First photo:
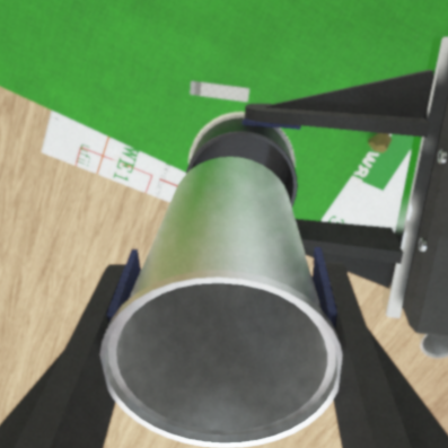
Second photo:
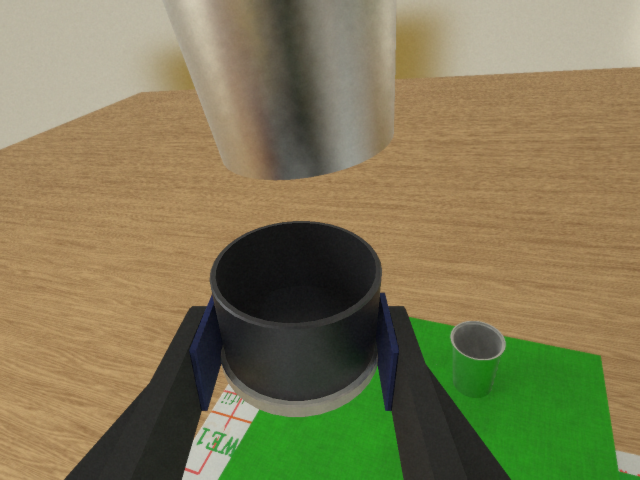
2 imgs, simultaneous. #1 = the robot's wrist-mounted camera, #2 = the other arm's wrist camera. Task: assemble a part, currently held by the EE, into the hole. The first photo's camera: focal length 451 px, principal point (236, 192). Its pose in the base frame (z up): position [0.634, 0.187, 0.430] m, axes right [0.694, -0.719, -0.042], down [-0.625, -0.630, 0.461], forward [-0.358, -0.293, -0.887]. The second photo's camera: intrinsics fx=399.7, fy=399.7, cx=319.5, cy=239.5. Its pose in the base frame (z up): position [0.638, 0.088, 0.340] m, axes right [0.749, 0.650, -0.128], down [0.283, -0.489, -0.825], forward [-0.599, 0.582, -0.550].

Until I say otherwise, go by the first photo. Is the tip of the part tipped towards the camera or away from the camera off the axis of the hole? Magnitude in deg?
Towards, 8 deg
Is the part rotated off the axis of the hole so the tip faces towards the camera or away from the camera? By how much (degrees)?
Towards, 8 deg
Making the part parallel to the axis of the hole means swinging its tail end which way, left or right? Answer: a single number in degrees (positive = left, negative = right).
1
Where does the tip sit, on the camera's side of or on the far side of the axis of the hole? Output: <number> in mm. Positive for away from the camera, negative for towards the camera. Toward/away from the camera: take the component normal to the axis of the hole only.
-3.4
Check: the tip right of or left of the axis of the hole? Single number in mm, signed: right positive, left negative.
-2.8
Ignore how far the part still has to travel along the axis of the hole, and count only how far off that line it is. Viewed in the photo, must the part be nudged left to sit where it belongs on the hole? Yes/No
No
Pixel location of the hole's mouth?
(240, 187)
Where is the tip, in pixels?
(230, 211)
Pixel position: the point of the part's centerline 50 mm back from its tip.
(223, 337)
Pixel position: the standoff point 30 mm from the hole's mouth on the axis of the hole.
(239, 221)
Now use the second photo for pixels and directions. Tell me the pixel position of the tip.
(306, 139)
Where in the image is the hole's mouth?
(296, 264)
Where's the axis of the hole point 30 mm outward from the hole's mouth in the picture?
(289, 147)
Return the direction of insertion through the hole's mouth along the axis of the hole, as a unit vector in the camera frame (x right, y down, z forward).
[0.01, 0.83, 0.56]
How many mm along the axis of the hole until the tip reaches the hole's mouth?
30.5 mm
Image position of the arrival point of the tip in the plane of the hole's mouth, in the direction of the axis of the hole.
(310, 257)
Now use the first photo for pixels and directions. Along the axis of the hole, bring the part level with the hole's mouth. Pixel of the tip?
(233, 178)
